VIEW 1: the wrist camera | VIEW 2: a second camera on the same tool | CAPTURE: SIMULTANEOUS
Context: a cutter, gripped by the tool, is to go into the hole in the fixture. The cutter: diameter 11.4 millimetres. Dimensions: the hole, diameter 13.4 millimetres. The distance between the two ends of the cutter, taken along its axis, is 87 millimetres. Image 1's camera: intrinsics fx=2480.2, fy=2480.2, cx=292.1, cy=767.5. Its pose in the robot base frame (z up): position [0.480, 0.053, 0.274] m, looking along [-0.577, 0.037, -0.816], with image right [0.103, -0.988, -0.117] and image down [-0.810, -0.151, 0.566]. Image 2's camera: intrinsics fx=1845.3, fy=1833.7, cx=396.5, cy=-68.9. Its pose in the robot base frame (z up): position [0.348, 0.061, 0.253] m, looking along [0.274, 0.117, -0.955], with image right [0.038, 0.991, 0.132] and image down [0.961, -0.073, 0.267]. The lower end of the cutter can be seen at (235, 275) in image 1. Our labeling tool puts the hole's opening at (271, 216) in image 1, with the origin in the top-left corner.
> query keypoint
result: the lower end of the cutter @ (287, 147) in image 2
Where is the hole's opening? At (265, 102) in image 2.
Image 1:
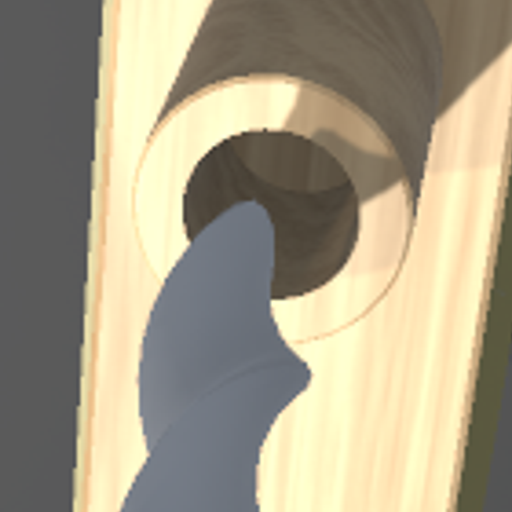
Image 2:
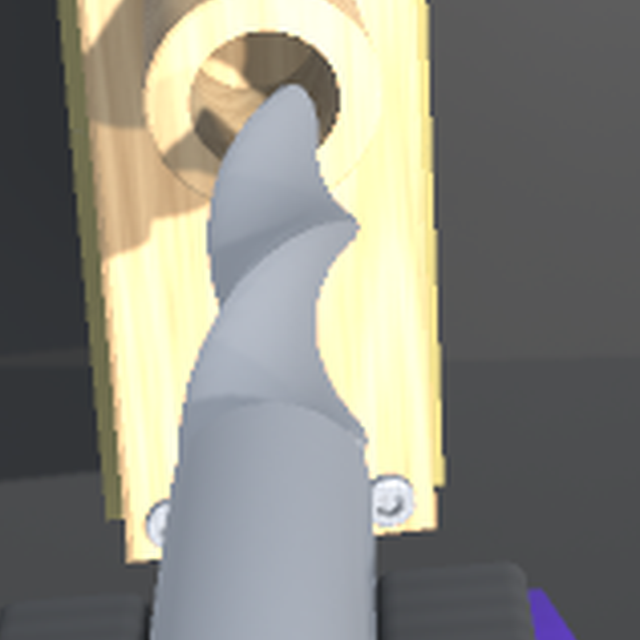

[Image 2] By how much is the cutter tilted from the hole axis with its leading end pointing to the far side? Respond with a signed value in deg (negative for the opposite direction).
0
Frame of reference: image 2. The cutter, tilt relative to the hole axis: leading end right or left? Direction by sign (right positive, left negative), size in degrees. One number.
+6
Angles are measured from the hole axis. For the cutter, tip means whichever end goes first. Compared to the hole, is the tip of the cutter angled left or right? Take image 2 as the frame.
Right.
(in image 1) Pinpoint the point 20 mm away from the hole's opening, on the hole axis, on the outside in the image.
(234, 329)
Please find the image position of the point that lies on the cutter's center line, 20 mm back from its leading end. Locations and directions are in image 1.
(223, 399)
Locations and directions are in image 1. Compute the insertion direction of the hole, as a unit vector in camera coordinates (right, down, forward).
[0.12, -0.57, 0.82]
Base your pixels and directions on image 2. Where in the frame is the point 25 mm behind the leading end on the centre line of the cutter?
(280, 292)
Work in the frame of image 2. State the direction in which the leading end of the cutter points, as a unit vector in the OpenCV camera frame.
[-0.04, -0.29, 0.96]
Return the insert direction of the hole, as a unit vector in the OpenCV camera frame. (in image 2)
[-0.13, -0.27, 0.95]
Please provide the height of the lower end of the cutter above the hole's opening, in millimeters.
11.1
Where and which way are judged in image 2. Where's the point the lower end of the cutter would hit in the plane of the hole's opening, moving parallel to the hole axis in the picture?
(278, 100)
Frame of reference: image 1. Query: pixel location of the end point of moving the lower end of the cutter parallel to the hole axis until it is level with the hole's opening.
(255, 214)
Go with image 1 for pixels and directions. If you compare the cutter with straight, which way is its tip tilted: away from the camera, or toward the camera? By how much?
Away from the camera, 2 degrees
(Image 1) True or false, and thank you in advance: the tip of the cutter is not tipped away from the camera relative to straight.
False
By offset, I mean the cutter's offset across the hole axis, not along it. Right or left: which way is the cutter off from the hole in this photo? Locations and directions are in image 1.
It's off to the left.
